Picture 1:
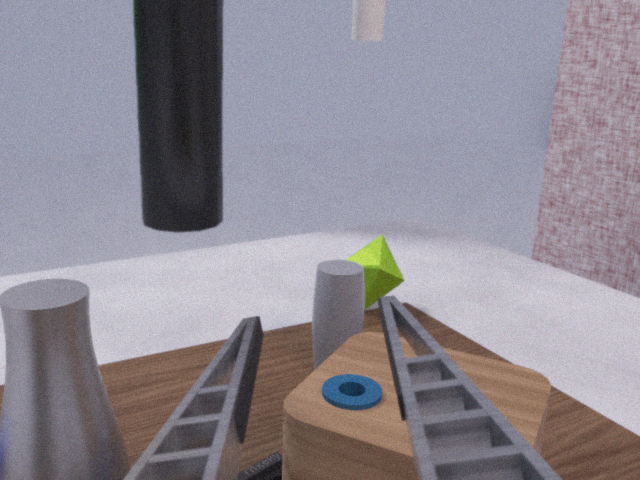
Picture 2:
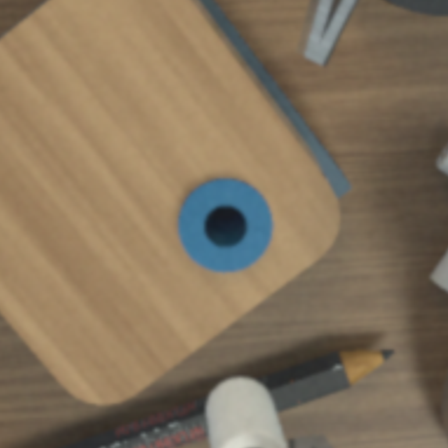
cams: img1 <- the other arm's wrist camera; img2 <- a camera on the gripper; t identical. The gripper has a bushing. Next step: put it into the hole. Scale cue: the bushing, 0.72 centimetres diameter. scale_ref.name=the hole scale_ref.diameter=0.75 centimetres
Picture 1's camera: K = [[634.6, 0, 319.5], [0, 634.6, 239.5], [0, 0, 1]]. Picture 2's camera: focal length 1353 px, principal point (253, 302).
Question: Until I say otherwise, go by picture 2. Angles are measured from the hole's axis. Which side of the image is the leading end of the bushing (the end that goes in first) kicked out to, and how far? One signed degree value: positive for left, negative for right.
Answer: 2.0°

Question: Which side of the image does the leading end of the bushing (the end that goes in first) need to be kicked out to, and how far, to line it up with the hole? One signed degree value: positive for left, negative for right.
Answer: -2.0°

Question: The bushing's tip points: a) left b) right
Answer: a

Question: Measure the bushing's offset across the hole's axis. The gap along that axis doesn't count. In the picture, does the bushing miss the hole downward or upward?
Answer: It misses downward in the picture.

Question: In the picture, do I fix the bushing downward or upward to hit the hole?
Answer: Fix it upward in the picture.

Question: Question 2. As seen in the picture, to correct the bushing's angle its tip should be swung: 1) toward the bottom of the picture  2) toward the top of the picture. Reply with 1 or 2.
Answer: 2

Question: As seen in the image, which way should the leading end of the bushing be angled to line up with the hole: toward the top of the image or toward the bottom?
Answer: top
